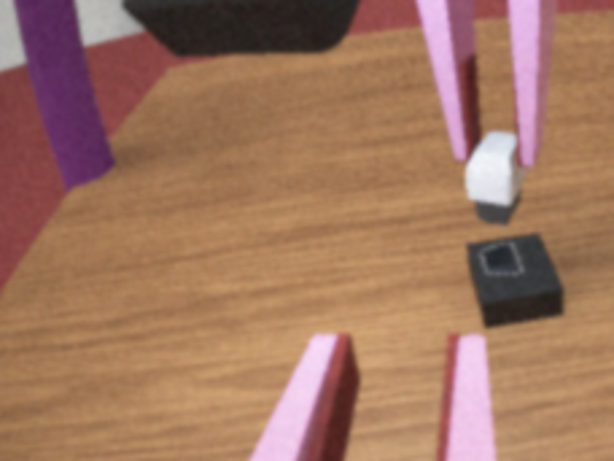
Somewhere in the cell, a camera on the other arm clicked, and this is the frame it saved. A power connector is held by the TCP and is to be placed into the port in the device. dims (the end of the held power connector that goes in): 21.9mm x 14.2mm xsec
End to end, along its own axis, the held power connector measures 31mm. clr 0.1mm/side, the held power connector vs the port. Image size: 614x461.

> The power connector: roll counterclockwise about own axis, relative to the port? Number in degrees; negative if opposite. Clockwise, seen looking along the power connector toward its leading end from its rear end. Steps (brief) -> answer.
Across its leading end, its midline runs from (481, 207) to (514, 213)
Matched to the port, that would run from (481, 211) to (514, 208)
So it's rolled about 28° clockwise
=> -28
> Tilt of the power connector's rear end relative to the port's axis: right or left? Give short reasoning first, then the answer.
Leading end at (497, 210)
30 mm back along its center line: (498, 146)
If it were straight, that would be at (493, 145)
The difference has a component of 5.2 px right
At about 2.53 px/mm, that's 5.2 / 2.53 = 2.1 mm
Its rear end leans asin(2.1 / 30) = 4° that way, so its leading end points left
=> right
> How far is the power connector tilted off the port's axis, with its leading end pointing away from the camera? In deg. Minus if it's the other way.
1
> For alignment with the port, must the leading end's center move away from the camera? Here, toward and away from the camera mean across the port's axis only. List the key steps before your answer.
Leading end at (497, 210), port at (500, 259)
Gap along the axis ≈ 29.6 mm
Pushed straight in, it lands at (501, 267)
Its miss has a component of 7.4 px toward the camera
Scale that way ≈ 1.32 px/mm
Offset = 7.4 / 1.32 = 5.6 mm
=> yes
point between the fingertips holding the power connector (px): (499, 157)
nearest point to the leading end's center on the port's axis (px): (496, 203)
